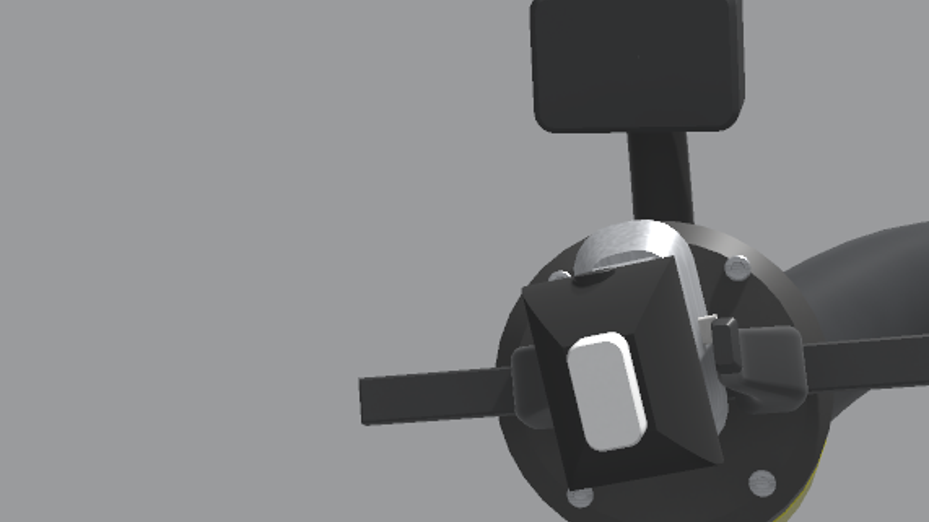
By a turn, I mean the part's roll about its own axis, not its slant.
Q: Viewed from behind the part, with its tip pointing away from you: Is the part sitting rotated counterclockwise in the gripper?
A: No
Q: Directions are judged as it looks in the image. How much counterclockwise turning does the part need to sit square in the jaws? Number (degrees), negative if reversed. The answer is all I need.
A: -7
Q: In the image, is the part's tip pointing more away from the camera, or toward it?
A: Toward
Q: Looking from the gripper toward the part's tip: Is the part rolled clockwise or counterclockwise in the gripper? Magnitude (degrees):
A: Clockwise, 7 degrees
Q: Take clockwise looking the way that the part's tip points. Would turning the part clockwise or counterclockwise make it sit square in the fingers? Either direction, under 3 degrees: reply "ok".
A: Counterclockwise
